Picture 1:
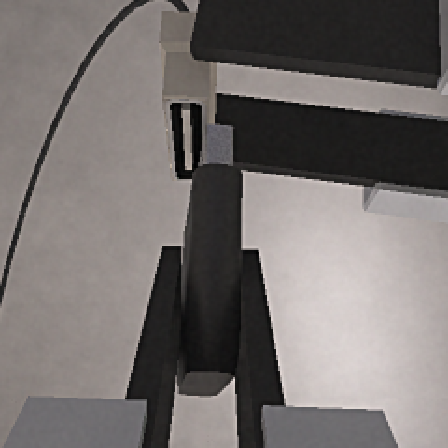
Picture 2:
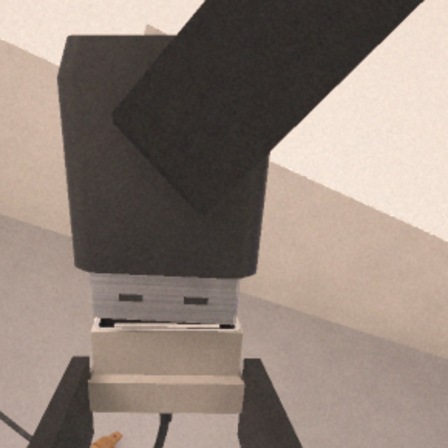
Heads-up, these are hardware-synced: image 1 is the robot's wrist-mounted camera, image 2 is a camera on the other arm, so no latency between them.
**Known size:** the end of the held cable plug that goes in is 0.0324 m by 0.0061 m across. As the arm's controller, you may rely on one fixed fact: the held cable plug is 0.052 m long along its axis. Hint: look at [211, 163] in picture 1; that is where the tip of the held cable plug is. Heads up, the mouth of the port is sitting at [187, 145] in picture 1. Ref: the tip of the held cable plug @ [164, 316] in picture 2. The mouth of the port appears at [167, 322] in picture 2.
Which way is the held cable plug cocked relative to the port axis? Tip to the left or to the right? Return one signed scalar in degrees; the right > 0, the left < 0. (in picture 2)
0.0
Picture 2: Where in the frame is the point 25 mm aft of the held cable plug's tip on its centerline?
[165, 202]
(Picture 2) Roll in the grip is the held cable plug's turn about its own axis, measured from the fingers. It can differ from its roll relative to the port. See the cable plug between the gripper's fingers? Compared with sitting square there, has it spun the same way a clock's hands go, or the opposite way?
It has spun the same way as a clock's hands, by 5.4°.
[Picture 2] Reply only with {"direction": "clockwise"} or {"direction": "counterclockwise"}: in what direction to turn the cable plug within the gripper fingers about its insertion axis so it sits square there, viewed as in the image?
{"direction": "counterclockwise"}
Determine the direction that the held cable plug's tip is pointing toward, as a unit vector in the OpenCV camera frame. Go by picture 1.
[0.04, -0.92, 0.39]
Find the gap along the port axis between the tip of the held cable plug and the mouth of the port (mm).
4
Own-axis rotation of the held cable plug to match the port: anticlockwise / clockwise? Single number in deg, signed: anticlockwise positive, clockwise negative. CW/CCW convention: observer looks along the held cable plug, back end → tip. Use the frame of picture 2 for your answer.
5.4
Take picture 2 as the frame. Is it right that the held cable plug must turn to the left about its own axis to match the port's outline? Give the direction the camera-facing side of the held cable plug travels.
no
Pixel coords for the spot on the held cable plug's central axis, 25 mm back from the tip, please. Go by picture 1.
[208, 260]
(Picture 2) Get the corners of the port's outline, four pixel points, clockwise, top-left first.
[101, 316], [232, 317], [236, 329], [97, 327]
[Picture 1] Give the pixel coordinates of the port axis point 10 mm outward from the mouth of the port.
[185, 181]
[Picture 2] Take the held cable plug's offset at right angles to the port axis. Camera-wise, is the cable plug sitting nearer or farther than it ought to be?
nearer
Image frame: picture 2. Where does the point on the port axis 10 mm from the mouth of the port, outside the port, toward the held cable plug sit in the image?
[167, 283]
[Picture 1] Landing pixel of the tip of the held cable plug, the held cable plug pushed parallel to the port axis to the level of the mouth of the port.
[212, 147]
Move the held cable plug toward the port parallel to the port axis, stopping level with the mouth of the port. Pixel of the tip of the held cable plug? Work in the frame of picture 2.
[164, 333]
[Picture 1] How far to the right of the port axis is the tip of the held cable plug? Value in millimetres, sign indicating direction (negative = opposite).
6
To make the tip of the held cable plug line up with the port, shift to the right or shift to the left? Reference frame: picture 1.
left
